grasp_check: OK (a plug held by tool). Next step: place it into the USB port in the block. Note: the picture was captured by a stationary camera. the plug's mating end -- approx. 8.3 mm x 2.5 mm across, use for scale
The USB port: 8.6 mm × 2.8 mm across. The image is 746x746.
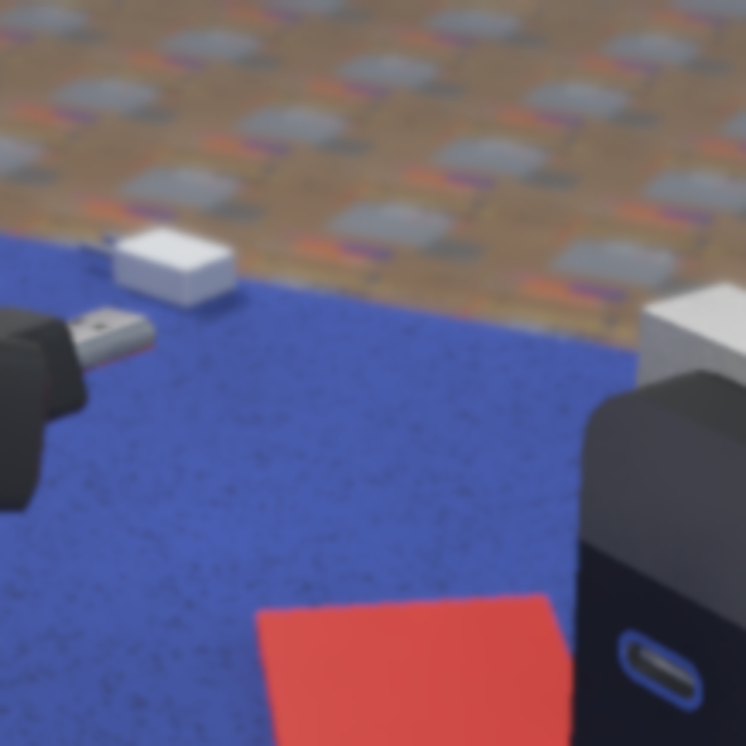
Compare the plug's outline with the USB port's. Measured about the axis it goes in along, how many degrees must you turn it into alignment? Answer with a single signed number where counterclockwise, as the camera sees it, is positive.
-12 degrees
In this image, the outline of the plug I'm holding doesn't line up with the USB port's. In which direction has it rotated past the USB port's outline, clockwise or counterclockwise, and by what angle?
Counterclockwise, 12°.
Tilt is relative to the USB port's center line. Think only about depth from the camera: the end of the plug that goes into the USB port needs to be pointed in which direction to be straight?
Away from the camera
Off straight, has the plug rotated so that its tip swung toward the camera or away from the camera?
Toward the camera
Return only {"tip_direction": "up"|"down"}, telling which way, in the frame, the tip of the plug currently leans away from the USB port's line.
{"tip_direction": "up"}
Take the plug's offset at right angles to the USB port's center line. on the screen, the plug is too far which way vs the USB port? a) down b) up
b
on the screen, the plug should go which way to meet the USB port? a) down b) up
a
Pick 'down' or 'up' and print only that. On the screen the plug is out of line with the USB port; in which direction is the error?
up
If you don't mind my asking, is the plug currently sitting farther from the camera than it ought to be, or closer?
farther
